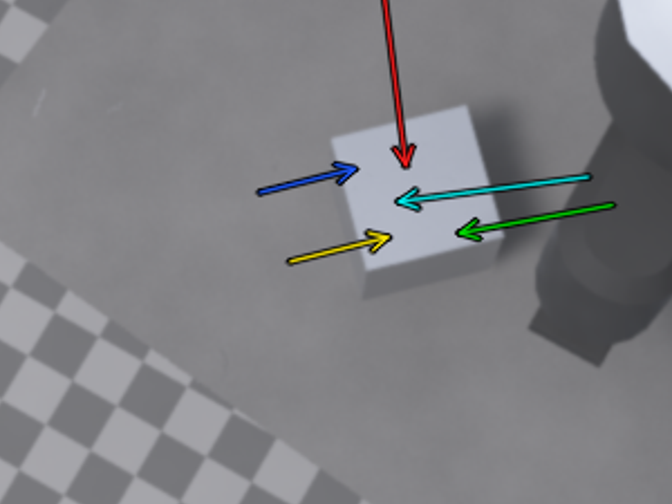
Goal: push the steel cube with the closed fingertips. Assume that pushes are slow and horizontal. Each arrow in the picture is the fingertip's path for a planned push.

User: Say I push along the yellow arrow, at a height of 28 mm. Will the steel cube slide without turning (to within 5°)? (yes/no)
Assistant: no
